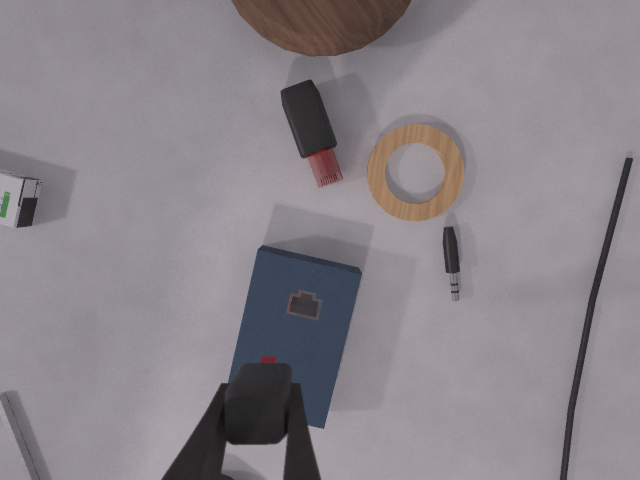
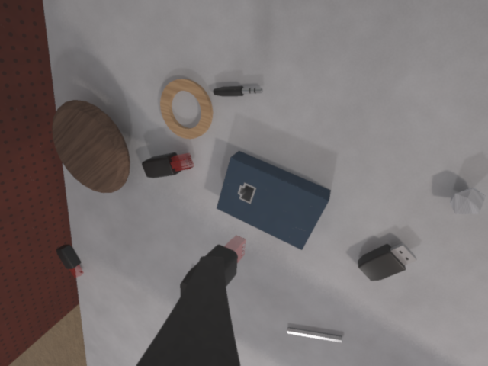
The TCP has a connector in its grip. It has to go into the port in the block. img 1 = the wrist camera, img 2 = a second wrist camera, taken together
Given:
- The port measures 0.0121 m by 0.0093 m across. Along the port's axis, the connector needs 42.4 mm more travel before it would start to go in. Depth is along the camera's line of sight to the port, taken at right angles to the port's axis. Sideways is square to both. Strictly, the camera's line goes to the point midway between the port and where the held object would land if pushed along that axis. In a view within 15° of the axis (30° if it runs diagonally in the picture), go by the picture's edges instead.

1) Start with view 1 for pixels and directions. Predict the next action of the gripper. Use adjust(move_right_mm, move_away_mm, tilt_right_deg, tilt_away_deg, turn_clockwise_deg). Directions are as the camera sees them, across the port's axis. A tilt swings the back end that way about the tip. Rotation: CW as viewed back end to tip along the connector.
adjust(7.5, -14.1, 0, 8, 13)
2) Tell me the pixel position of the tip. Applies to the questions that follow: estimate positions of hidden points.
(269, 372)
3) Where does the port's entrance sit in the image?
(304, 306)
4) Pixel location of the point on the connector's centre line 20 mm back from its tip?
(264, 390)
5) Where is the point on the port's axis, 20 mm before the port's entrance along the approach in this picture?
(302, 319)
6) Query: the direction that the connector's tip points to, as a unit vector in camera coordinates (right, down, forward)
[-0.03, 0.05, 1.00]
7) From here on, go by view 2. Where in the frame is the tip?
(240, 244)
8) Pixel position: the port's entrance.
(247, 193)
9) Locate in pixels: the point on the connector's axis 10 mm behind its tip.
(231, 254)
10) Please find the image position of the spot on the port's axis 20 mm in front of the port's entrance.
(236, 206)
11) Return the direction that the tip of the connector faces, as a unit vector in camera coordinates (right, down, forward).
[0.48, -0.32, 0.82]
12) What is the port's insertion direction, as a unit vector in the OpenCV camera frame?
[0.35, -0.39, 0.85]
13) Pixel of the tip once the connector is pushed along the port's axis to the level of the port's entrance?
(262, 209)
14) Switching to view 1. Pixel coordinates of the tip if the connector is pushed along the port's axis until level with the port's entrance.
(280, 333)
